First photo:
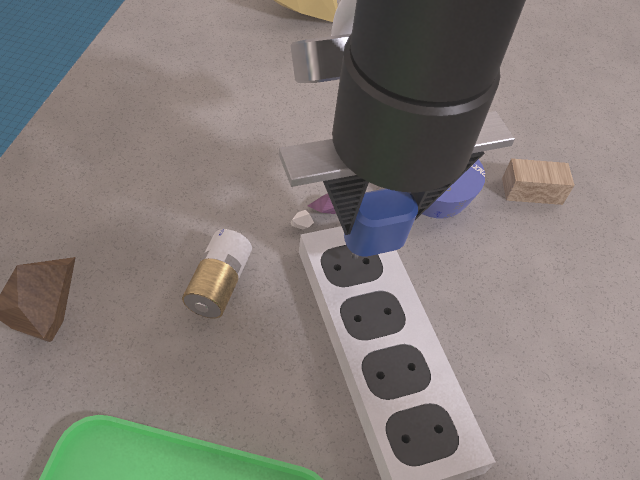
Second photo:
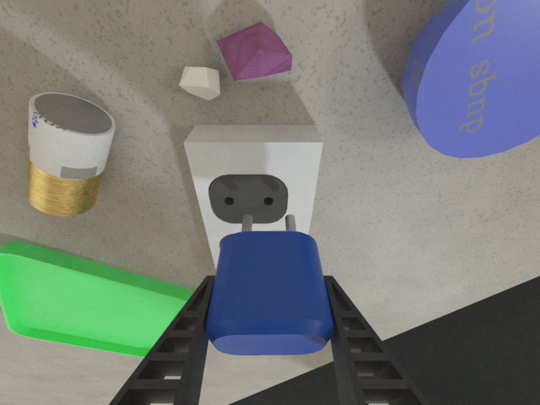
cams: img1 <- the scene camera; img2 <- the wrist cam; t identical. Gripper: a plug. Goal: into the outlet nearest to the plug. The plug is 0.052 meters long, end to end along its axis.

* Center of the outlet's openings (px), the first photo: (351, 264)
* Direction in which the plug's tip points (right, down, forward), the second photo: [-0.01, -0.68, 0.74]
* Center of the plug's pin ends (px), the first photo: (369, 253)
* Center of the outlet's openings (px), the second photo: (248, 201)

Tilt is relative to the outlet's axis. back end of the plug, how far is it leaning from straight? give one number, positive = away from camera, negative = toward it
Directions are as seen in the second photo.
+3°

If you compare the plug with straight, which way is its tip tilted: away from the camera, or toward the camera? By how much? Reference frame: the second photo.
Toward the camera, 3 degrees
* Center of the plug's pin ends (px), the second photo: (268, 217)
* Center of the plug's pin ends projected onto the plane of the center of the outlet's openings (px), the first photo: (367, 262)
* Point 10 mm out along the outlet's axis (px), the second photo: (247, 215)
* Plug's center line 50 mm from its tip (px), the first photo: (385, 205)
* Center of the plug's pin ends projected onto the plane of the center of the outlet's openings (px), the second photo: (268, 203)
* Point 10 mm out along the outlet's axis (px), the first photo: (353, 255)
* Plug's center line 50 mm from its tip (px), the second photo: (269, 339)

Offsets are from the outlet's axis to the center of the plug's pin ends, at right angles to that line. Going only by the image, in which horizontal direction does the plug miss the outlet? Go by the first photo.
Rightward

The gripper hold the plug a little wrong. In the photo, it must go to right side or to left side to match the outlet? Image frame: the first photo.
Left side
